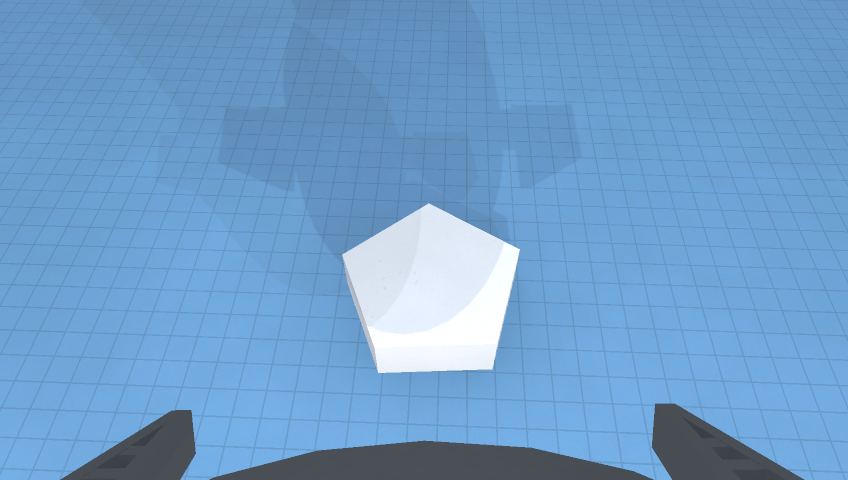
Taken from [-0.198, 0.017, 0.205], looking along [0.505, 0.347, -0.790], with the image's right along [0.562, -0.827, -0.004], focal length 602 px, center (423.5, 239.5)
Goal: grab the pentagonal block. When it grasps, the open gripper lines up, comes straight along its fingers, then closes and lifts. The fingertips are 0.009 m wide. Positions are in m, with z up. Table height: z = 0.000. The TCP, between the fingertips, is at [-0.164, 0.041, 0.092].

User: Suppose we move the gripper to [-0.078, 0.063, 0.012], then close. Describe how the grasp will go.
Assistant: A finger hits the pentagonal block on the way in.

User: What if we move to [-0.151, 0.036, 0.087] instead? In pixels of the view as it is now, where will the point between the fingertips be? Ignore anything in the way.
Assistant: [480, 401]

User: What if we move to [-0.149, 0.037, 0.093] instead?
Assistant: [483, 379]
